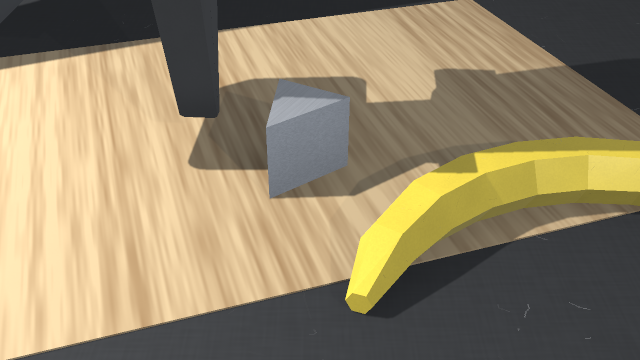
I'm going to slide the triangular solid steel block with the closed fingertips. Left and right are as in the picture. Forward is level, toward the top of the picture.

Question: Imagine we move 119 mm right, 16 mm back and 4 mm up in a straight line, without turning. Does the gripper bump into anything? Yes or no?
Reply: Yes
